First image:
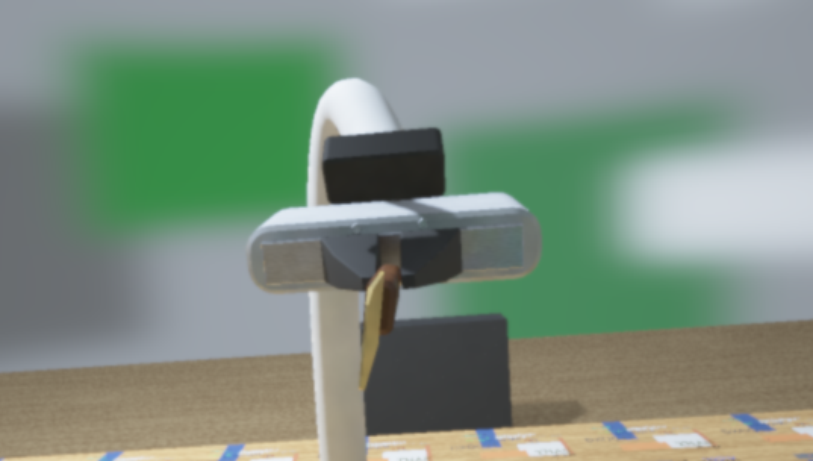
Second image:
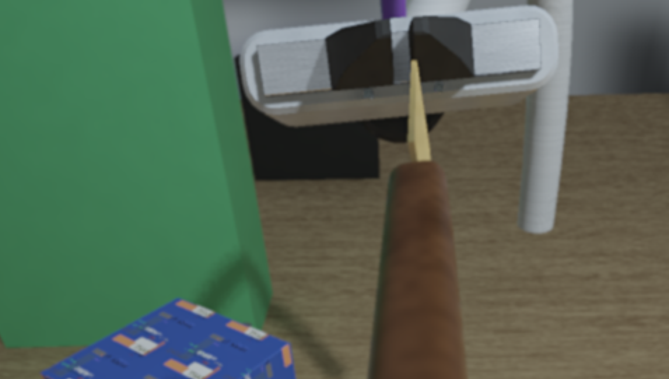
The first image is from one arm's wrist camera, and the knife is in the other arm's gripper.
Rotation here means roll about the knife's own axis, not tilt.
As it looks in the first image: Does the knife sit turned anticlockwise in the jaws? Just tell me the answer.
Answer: No
